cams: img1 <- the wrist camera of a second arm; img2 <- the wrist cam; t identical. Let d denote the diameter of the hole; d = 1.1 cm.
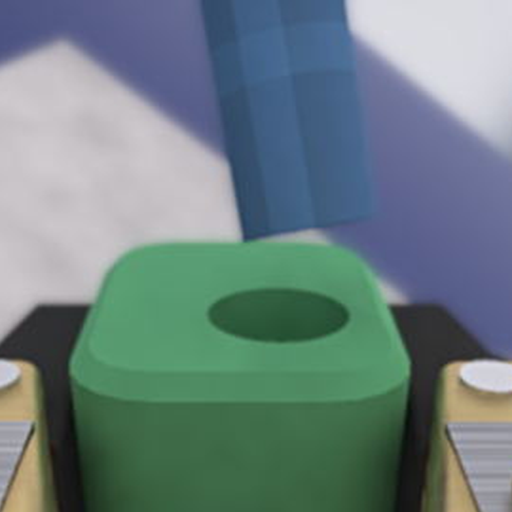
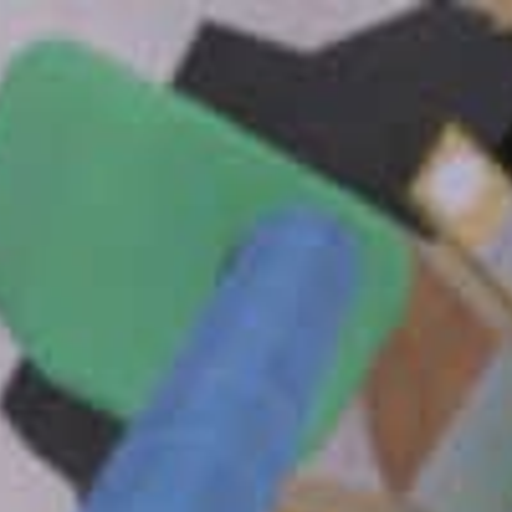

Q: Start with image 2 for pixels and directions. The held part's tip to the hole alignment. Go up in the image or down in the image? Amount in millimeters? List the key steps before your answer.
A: Tip at (298, 273), hole at (276, 292)
Gap along the axis ≈ 6.1 mm
Pushed straight in, it lands at (278, 259)
Its miss has a component of 32.6 px up in the image
Scale that way ≈ 12.41 px/mm
Offset = 32.6 / 12.41 = 2.6 mm
=> Down, 2.6 mm
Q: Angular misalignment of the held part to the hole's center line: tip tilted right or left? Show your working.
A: Tip at (298, 273)
50 mm back along its center line: (221, 427)
If it were straight, that would be at (509, 419)
The difference has a component of 270.7 px left
At about 14.89 px/mm, that's 270.7 / 14.89 = 18.2 mm
Its rear end leans asin(18.2 / 50) = 21° that way, so its tip points right
=> Right
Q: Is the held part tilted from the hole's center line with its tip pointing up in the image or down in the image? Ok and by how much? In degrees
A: Up, 1°
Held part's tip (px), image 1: (309, 229)
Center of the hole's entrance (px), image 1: (278, 313)
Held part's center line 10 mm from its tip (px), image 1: (286, 89)
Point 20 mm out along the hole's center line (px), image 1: (285, 25)
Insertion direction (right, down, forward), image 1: [0.00, 0.86, 0.51]
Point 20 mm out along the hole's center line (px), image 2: (345, 342)
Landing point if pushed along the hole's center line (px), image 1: (306, 306)
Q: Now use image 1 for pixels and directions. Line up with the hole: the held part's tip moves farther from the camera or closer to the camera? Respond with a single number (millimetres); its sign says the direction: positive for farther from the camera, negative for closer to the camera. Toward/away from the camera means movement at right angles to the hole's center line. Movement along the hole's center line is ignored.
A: -1.5
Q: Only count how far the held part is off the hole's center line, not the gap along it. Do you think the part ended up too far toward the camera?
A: No
